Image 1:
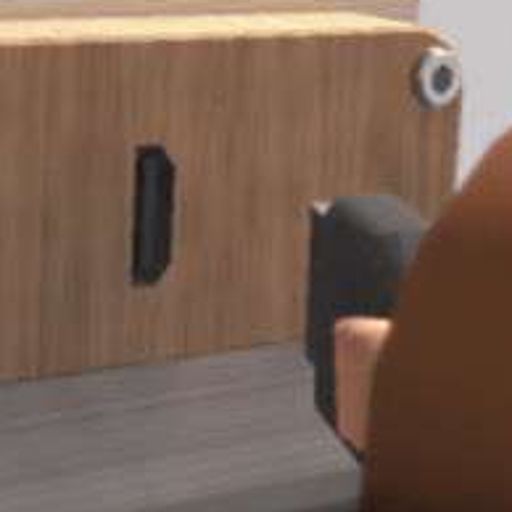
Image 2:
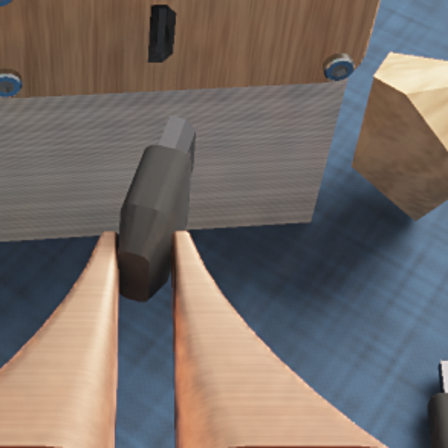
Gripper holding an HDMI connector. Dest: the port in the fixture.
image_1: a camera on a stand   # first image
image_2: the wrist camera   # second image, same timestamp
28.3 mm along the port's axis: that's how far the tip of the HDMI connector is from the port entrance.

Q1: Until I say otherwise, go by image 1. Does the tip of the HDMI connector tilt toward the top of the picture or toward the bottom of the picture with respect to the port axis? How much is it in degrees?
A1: 10° up
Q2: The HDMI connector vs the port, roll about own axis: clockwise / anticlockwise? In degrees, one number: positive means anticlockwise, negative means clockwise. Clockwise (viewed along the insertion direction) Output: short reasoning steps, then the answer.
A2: Across its tip, its midline runs from [306, 279] to [355, 278]
Matched to the port, that would run from [306, 278] to [355, 278]
So it's rolled about 2° anticlockwise
Final answer: 2
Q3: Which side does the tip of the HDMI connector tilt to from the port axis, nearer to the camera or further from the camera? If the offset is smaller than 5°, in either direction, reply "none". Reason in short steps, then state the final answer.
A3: Tip at [331, 278]
10 mm back along its center line: [362, 311]
If it were straight, that would be at [404, 304]
The difference has a component of 30.3 px nearer to the camera
At about 8.59 px/mm, that's 30.3 / 8.59 = 3.5 mm
Its back end leans asin(3.5 / 10) = 20° that way, so its tip points further from the camera
Final answer: Further
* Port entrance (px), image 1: [153, 216]
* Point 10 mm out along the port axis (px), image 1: [211, 236]
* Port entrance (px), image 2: [162, 34]
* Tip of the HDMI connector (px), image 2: [182, 145]
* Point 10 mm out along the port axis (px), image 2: [168, 71]
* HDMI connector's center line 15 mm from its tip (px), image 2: [157, 213]
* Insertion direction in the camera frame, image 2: [-0.11, -0.74, 0.66]
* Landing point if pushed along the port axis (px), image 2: [162, 34]
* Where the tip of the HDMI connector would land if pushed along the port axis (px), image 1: [153, 215]
